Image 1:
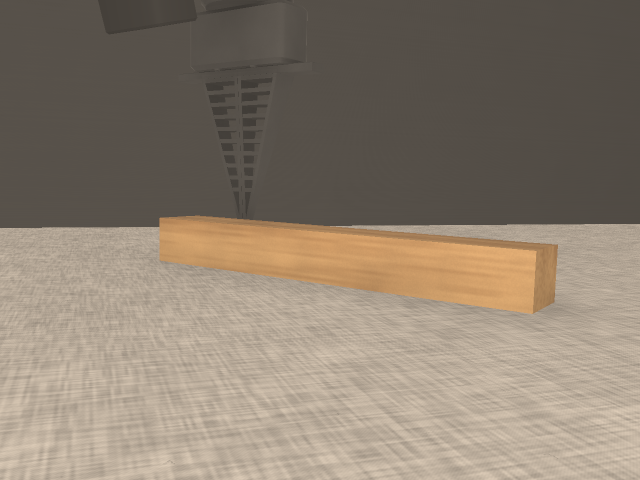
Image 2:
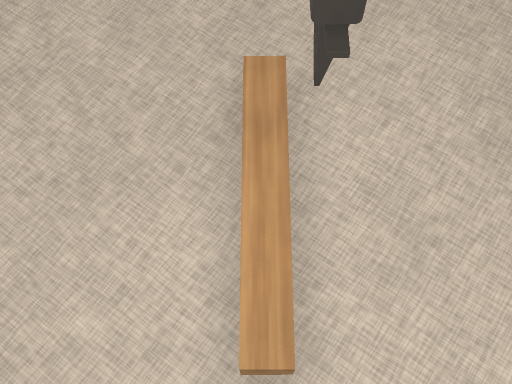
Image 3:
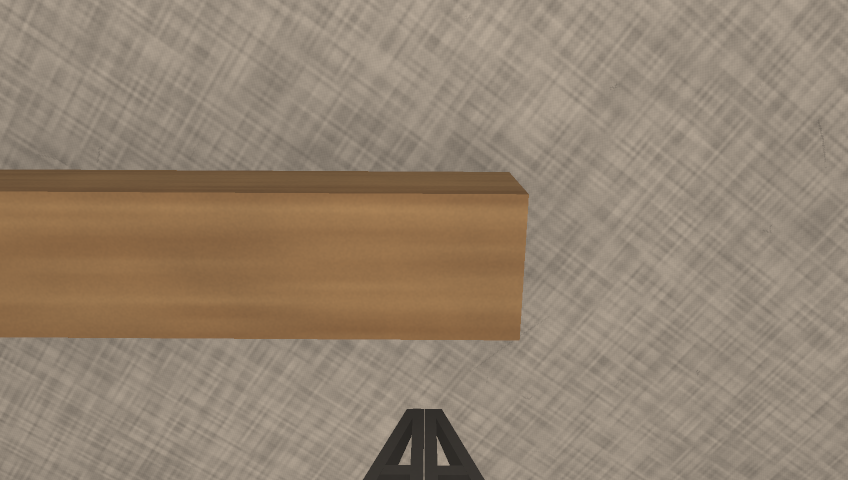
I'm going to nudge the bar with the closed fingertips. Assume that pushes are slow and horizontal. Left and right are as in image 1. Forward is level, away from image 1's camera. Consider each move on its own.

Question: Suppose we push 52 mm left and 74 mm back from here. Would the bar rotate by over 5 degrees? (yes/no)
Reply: yes

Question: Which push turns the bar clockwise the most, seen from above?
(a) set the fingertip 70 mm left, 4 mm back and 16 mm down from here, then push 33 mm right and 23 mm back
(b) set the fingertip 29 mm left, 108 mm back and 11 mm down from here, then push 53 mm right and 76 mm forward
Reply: (b)

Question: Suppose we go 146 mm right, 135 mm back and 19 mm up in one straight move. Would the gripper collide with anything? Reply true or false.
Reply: false

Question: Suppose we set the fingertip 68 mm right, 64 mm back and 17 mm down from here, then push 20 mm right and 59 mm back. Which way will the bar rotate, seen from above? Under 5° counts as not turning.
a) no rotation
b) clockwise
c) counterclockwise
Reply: b

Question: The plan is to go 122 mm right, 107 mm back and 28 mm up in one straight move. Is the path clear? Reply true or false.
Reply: true

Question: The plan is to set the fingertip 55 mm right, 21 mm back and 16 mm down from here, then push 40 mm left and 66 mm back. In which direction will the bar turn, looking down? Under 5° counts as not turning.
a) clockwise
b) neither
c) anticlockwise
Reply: c

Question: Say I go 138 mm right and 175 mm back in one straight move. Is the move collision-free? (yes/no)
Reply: no

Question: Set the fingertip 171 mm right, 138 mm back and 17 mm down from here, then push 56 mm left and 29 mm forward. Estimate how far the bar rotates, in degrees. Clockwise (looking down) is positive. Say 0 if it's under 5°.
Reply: 0

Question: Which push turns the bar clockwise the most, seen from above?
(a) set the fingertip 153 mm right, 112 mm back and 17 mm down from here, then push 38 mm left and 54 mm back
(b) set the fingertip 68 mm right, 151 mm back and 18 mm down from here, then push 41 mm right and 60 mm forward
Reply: (a)

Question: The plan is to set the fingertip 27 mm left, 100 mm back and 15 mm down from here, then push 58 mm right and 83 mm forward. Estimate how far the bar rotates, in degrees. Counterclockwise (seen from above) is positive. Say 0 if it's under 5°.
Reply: -28

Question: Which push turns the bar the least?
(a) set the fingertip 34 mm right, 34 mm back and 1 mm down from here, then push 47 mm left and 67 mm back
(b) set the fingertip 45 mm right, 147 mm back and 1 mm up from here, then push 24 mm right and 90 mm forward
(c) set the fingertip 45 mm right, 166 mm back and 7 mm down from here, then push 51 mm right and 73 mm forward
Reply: (b)
